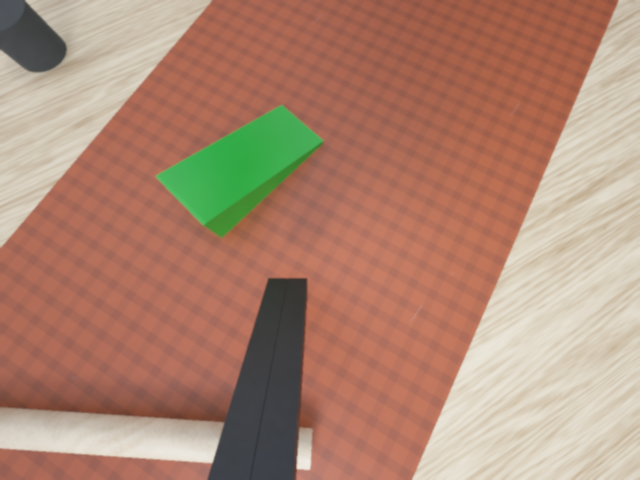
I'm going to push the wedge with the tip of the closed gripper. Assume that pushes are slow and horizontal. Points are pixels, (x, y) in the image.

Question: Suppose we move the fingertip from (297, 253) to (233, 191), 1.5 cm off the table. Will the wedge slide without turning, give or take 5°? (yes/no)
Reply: no
